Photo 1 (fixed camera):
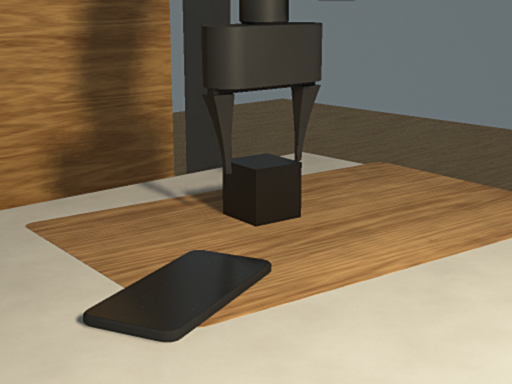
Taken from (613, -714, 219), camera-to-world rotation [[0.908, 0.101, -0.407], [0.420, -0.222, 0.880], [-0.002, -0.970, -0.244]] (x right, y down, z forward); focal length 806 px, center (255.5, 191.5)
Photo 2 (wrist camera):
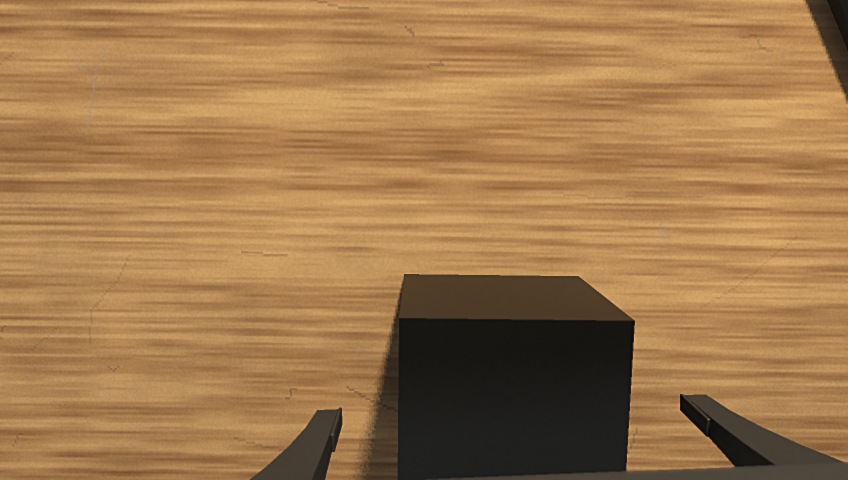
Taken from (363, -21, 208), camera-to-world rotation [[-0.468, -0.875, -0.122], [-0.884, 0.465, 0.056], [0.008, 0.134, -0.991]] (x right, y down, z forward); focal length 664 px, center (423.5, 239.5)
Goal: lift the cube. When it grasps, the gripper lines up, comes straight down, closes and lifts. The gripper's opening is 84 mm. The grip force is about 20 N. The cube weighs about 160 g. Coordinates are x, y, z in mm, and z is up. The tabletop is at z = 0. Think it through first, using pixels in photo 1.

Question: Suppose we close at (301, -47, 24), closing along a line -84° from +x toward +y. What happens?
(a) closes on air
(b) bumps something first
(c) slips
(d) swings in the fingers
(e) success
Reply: Open fingertips: (237, 213) and (267, 191)
Their height above the table: 24 mm
Way in: a finger hits the cube at (265, 160).
Answer: b
